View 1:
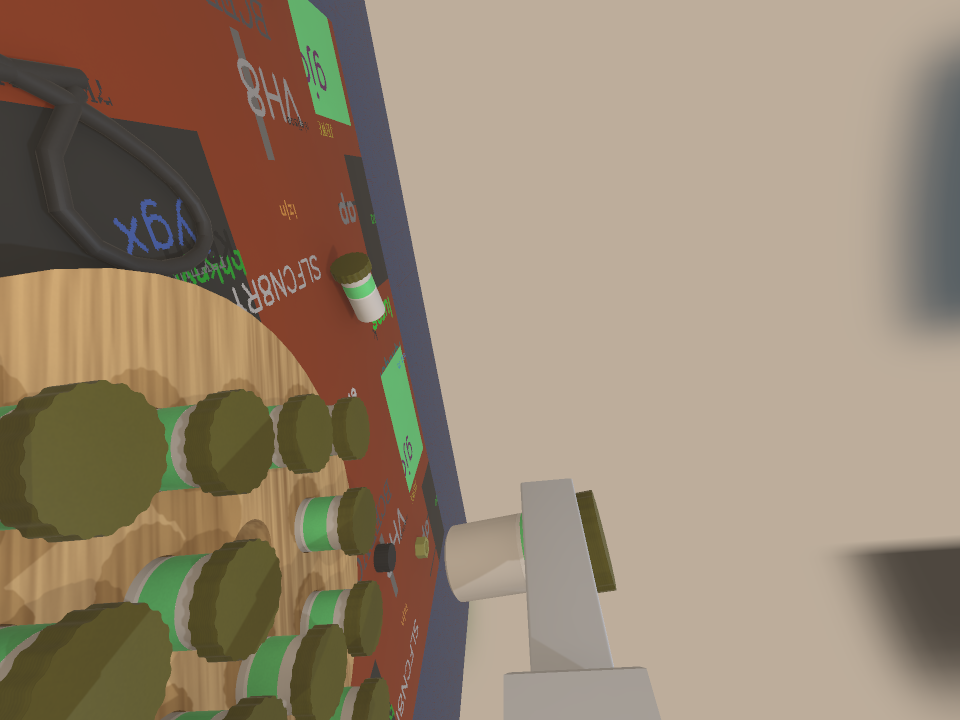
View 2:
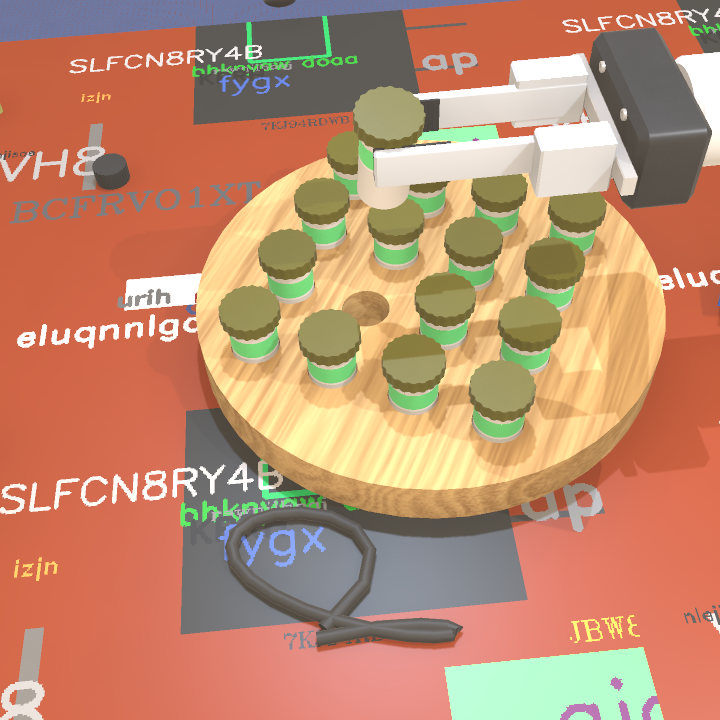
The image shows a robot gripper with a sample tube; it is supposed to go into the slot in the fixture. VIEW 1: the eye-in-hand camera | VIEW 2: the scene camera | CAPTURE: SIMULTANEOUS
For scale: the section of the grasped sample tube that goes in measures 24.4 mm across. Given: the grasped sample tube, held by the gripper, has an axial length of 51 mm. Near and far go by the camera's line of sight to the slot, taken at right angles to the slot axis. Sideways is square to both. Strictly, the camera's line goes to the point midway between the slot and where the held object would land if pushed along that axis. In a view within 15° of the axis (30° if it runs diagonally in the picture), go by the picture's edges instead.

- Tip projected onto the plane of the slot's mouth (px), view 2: [385, 305]
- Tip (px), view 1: [456, 562]
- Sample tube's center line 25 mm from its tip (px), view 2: [385, 154]
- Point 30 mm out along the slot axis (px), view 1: [326, 548]
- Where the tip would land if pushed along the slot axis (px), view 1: [238, 578]
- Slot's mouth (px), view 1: [252, 553]
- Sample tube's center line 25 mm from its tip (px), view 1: [525, 551]
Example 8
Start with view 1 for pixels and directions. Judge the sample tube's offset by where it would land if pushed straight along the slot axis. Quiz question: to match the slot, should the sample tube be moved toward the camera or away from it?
Away from it
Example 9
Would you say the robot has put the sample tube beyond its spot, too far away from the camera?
No
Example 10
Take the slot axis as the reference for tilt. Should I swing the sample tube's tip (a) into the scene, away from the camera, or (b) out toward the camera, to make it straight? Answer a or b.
b
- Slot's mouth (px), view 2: [365, 308]
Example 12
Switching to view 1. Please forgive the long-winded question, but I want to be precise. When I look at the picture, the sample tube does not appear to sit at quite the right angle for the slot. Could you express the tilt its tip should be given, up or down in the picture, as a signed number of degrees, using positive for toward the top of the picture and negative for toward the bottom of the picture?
+5°
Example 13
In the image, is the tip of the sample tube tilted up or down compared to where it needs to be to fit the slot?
down
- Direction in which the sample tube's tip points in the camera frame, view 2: [-0.03, 0.49, 0.87]
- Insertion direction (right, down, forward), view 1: [-0.99, 0.11, 0.10]
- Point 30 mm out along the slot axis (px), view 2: [364, 269]
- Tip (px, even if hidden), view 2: [383, 189]
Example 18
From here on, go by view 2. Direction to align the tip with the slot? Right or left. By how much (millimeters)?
10 mm left
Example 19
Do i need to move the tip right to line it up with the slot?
No
